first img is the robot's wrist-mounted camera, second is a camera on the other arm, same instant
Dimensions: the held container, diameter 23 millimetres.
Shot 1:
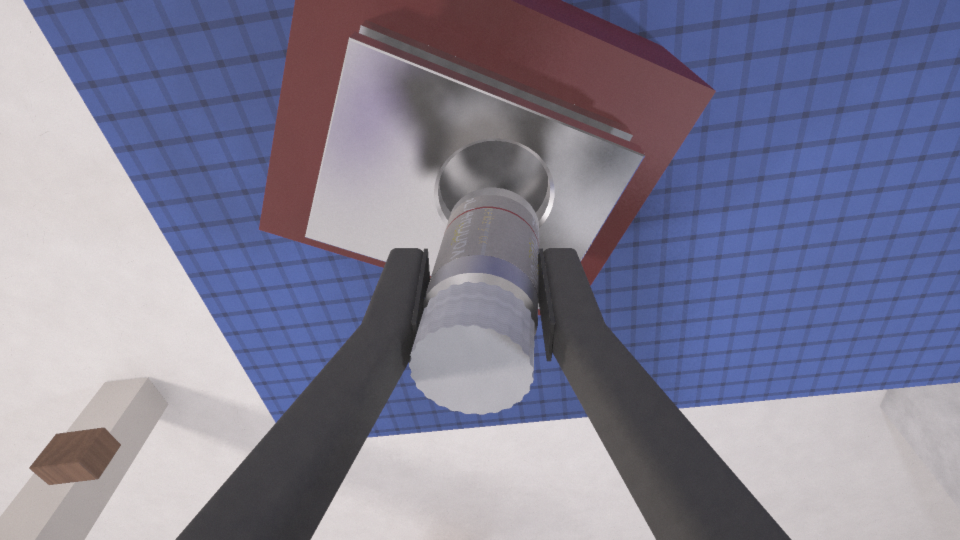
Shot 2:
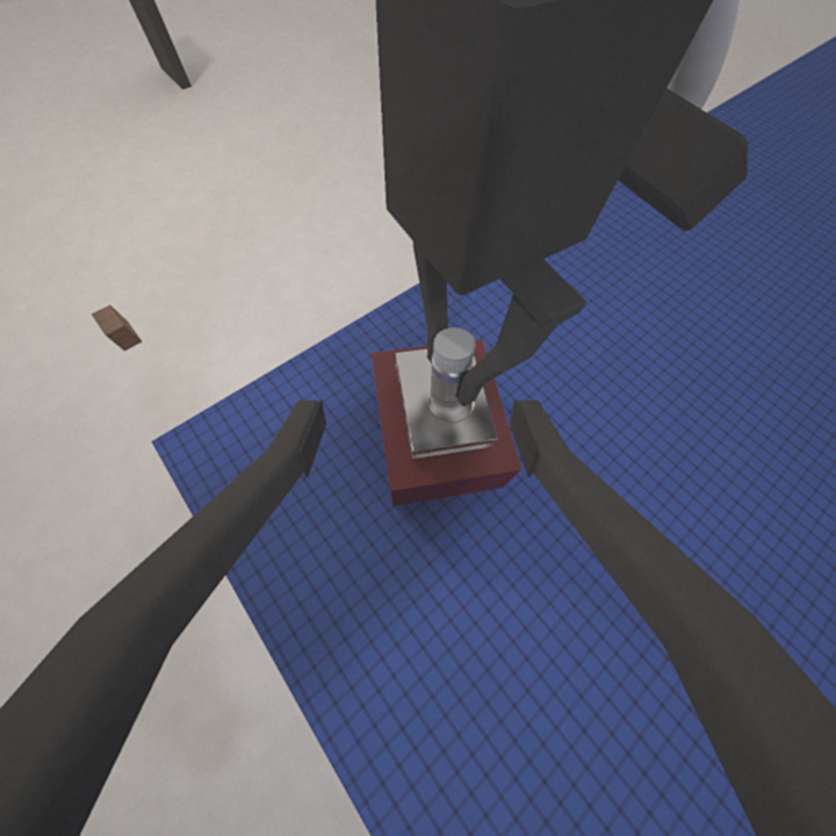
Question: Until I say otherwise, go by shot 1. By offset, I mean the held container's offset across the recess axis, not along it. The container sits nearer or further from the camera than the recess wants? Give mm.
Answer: Further, 3.7 mm.
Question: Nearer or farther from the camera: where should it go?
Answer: nearer
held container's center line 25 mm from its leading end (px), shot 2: (450, 374)
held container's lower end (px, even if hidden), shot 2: (447, 397)
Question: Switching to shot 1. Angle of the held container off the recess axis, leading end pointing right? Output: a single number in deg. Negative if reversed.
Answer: 5
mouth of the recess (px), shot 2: (450, 401)
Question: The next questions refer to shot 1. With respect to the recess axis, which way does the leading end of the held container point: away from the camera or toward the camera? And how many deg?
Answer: away, 1°
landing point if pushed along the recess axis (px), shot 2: (446, 403)
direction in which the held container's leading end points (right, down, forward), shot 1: [0.10, -0.57, 0.81]
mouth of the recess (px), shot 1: (494, 196)
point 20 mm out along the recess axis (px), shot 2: (454, 386)
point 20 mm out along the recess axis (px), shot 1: (495, 236)
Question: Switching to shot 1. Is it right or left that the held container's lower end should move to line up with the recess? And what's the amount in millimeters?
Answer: right, 0.2 mm
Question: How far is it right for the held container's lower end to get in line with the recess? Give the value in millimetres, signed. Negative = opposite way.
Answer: 0.2
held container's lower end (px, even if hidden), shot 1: (494, 225)
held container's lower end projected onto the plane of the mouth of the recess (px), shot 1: (493, 208)
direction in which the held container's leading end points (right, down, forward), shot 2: [0.00, 0.50, 0.87]
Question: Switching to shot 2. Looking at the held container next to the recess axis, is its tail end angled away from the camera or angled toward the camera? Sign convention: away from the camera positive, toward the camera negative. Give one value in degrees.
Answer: 5
